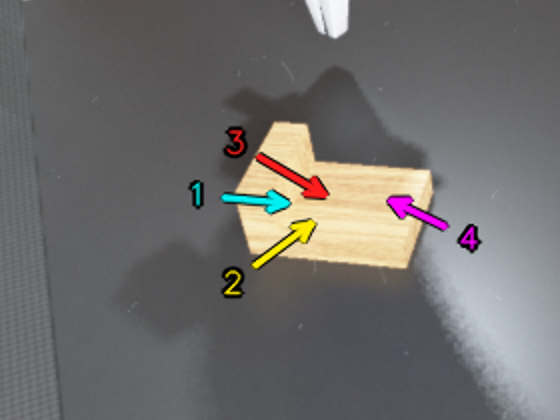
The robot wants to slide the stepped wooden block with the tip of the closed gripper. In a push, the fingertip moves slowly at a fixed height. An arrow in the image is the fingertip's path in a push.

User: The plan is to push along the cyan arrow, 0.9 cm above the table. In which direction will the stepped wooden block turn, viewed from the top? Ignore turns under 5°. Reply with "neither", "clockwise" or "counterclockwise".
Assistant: neither
